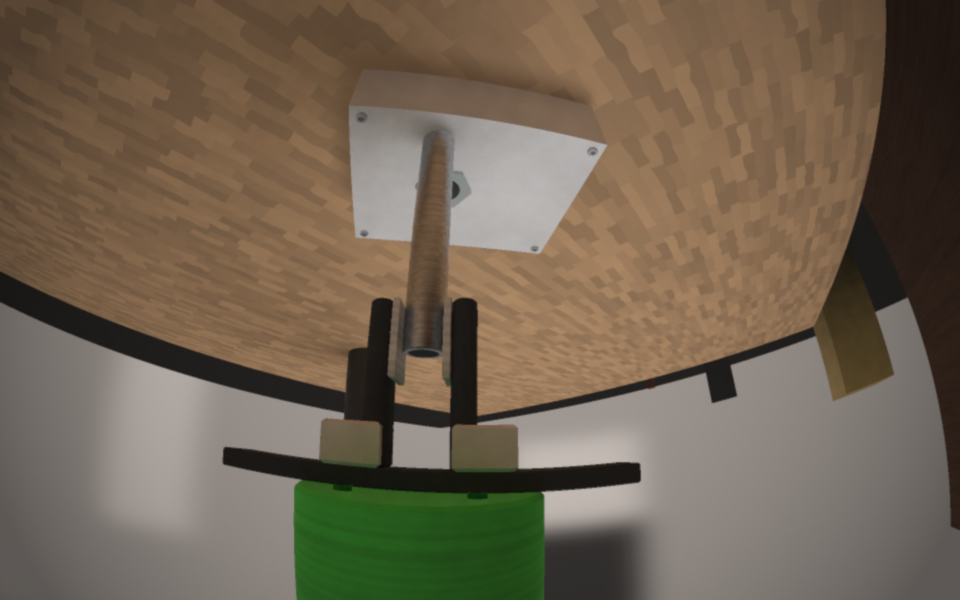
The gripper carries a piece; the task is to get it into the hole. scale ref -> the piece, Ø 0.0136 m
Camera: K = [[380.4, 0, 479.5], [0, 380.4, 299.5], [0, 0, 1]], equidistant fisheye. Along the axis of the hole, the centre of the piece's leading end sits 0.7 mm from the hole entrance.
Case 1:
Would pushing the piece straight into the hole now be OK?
Not yet. Tilt the piece's back end 4° toward the camera, pivoting on its tip. Move the piece 3 mm right and 32 mm away from the camera. Then slide it straight in.
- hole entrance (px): (443, 190)
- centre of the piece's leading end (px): (438, 141)
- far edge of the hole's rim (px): (443, 201)
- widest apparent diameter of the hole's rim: 33 px
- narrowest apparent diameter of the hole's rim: 22 px
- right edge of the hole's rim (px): (459, 190)
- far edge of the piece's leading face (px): (438, 152)
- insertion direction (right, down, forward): [-0.04, -0.89, 0.45]
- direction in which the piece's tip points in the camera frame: [0.00, -0.92, 0.38]
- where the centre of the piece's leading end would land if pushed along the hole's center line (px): (438, 140)
